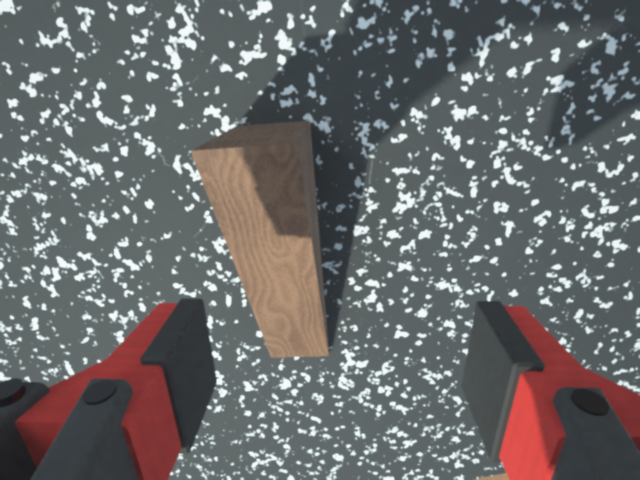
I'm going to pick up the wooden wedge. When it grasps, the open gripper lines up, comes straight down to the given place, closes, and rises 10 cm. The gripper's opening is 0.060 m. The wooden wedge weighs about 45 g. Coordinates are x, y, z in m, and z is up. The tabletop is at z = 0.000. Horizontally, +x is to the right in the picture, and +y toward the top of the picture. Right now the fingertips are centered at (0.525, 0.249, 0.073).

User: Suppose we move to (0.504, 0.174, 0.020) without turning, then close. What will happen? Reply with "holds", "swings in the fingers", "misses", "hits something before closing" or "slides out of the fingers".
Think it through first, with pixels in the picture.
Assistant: Open fingertips: (221, 399) and (356, 401)
Their height above the table: 0.020 m
Way in: clear.
Between the pads: nothing. They close 0.016 m short of it.
Answer: misses

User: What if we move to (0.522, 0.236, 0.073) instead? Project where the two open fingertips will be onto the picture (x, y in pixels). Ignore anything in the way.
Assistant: (208, 384) and (449, 388)

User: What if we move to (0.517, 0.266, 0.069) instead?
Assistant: (176, 270) and (441, 271)

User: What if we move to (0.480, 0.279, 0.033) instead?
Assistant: (93, 173) and (289, 171)

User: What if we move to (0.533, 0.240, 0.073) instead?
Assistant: (248, 373) and (495, 377)
